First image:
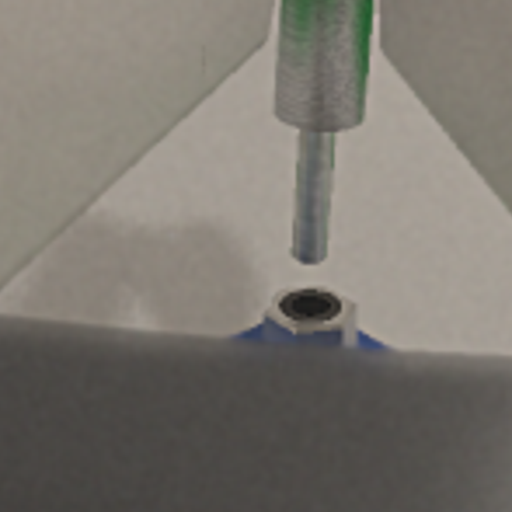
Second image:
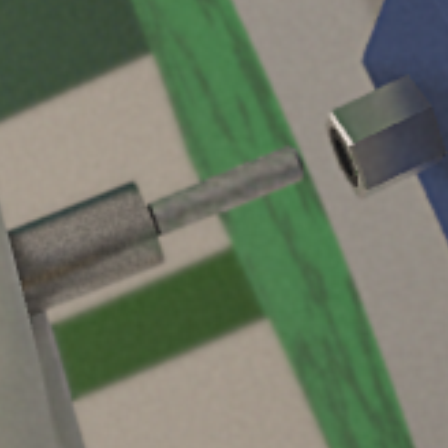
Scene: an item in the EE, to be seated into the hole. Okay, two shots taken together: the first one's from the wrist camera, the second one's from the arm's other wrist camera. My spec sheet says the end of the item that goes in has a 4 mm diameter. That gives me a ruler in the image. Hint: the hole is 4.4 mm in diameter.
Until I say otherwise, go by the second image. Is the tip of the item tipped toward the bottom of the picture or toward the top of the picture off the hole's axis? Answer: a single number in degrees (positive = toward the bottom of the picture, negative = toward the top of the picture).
2
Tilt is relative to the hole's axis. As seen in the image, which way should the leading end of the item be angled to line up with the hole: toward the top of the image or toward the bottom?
top
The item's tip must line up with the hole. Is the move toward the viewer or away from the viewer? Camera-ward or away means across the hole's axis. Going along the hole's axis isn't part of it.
toward
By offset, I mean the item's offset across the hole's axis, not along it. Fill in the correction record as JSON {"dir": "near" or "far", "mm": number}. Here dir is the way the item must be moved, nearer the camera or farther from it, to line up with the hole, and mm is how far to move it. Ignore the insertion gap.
{"dir": "near", "mm": 2.9}
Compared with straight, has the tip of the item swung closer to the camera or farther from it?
farther
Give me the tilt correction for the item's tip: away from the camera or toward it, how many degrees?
Toward the camera, 2°
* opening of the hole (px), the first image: (310, 306)
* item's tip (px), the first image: (309, 258)
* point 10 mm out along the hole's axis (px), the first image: (311, 227)
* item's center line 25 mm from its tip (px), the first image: (323, 51)
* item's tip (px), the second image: (299, 160)
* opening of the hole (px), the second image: (343, 157)
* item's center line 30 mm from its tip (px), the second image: (48, 262)
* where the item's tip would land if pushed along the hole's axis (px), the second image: (332, 145)
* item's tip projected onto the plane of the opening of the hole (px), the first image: (308, 290)
